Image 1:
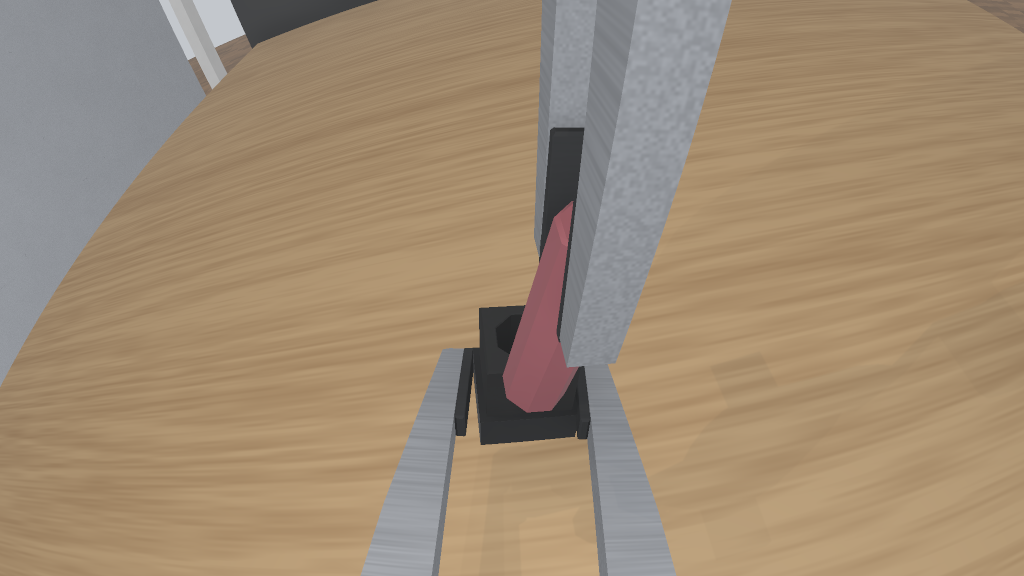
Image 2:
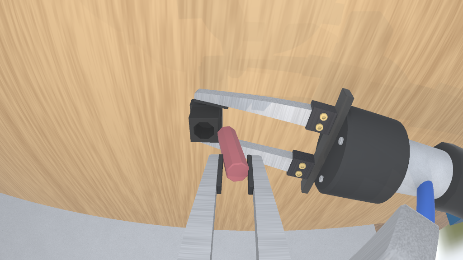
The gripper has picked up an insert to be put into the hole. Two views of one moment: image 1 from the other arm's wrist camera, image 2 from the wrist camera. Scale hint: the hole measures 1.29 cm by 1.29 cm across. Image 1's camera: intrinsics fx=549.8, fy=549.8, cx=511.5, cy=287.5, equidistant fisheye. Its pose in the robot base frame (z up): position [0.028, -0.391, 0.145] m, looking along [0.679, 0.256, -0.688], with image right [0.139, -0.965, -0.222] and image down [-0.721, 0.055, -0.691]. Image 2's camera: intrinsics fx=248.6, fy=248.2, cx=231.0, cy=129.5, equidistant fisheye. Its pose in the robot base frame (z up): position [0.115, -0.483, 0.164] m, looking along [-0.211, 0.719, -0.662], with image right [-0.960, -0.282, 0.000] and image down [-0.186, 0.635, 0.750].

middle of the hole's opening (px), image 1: (527, 335)
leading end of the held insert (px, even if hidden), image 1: (532, 386)
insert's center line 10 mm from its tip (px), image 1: (544, 358)
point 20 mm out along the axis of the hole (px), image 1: (534, 260)
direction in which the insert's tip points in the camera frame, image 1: [-0.18, 0.63, 0.76]
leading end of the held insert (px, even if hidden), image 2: (226, 134)
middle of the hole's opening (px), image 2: (203, 130)
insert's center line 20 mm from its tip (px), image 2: (231, 150)
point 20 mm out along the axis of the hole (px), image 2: (200, 150)
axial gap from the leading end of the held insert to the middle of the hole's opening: 1.2 mm
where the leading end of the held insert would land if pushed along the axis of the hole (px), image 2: (226, 132)
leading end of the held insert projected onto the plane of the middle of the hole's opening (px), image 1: (532, 390)

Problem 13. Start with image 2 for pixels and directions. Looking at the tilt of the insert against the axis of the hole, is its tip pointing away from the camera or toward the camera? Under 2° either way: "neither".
away

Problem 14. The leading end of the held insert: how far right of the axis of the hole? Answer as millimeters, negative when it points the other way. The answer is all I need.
14.5

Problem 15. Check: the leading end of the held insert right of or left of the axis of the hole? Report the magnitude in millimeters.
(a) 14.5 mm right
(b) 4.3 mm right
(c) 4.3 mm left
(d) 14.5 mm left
a

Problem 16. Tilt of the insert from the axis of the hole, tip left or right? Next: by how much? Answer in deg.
left, 9°

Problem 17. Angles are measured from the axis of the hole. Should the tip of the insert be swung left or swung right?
It should be swung right.
